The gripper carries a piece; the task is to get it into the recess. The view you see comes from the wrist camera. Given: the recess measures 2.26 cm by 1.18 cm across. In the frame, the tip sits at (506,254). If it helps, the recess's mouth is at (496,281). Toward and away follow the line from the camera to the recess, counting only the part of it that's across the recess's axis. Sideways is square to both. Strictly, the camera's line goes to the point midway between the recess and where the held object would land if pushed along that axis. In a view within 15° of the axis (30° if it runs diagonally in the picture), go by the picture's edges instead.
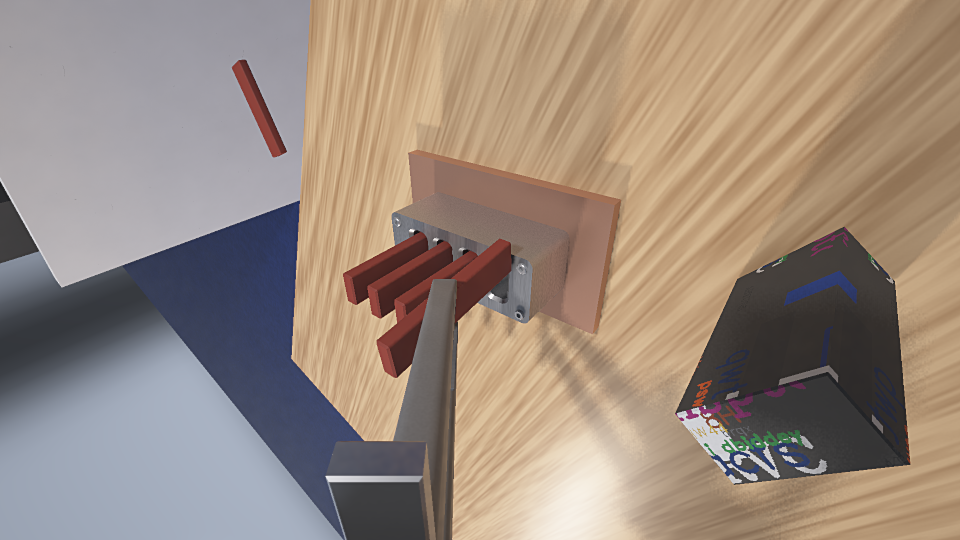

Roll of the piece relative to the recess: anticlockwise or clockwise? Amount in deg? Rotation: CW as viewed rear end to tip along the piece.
1° clockwise
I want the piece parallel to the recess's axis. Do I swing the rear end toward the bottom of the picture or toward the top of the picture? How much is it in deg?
4° up
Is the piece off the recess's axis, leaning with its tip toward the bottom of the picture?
no
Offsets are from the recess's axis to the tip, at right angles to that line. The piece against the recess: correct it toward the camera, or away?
away
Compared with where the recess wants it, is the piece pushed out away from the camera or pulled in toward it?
Pulled in
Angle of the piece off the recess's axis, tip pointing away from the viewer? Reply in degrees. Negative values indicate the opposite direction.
-5
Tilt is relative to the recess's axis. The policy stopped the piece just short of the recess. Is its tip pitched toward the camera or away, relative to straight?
Its tip is pitched toward the camera.
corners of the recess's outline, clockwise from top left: (487,259), (506,266), (505,302), (487,294)
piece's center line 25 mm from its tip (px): (475,281)
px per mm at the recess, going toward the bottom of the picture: 1.9
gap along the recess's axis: 2 mm
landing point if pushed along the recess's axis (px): (508,252)
